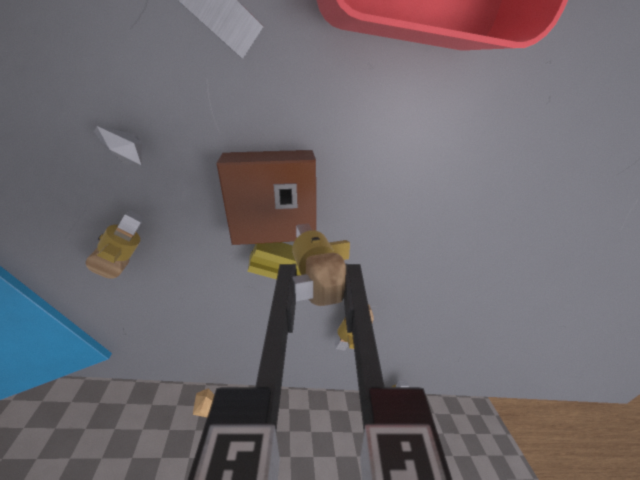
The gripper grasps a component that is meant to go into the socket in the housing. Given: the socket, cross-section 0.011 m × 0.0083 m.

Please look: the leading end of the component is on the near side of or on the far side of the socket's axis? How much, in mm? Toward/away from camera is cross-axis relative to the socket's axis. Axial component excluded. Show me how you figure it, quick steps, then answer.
Tip at (302, 231), socket at (285, 196)
Gap along the axis ≈ 28.9 mm
Pushed straight in, it lands at (299, 210)
Its miss has a component of 14.6 px to the far side
Scale that way ≈ 1.35 px/mm
Offset = 14.6 / 1.35 = 10.8 mm
Final answer: 10.8 mm to the far side

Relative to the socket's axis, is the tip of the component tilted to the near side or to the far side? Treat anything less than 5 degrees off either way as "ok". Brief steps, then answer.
Tip at (302, 231)
50 mm back along its center line: (327, 283)
If it were straight, that would be at (309, 285)
The difference has a component of 0.8 px to the far side
At about 1.66 px/mm, that's 0.8 / 1.66 = 0.5 mm
Its back end leans asin(0.5 / 50) = 1° that way, so its tip points to the near side
Final answer: ok

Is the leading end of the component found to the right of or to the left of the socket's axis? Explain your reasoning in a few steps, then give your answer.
Tip at (302, 231), socket at (285, 196)
Gap along the axis ≈ 28.9 mm
Pushed straight in, it lands at (299, 210)
Its miss has a component of 12.7 px right
Scale that way ≈ 1.48 px/mm
Offset = 12.7 / 1.48 = 8.6 mm
Final answer: Right

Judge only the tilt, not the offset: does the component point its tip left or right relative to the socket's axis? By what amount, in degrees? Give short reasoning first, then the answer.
Tip at (302, 231)
50 mm back along its center line: (327, 283)
If it were straight, that would be at (309, 285)
The difference has a component of 17.8 px right
At about 2.15 px/mm, that's 17.8 / 2.15 = 8.3 mm
Its back end leans asin(8.3 / 50) = 10° that way, so its tip points left
Final answer: 10 degrees left

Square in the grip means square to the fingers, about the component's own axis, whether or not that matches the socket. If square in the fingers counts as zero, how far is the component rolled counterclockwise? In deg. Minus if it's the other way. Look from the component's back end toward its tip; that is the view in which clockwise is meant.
0

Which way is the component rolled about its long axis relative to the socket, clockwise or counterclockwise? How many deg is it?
0 degrees

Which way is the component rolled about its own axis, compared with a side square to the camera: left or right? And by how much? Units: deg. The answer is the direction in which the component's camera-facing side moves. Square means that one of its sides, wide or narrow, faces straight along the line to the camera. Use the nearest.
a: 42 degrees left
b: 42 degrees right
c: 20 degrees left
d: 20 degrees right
d

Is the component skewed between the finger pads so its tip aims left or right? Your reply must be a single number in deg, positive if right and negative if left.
-16
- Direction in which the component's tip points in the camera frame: [-0.28, -0.51, 0.82]
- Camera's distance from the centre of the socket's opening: 19.9 cm
